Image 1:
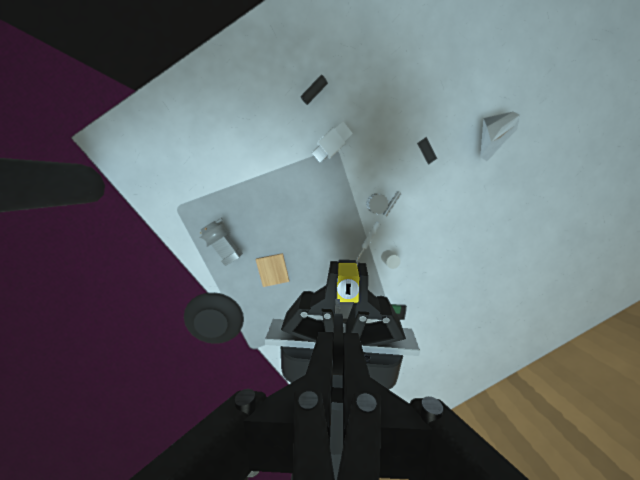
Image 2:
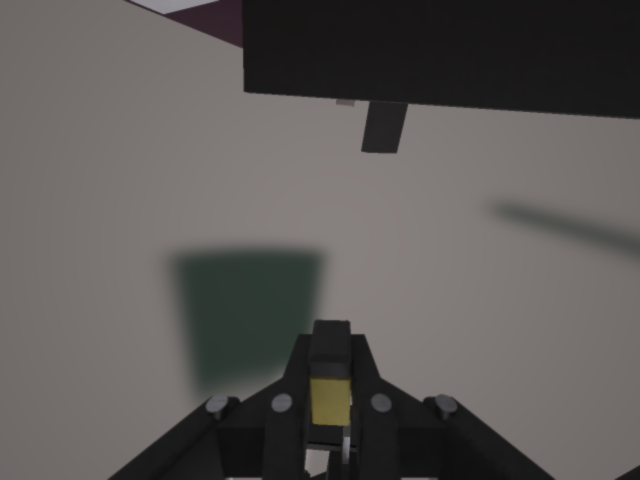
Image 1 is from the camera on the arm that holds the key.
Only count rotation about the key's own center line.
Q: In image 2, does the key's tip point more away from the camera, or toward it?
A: Toward
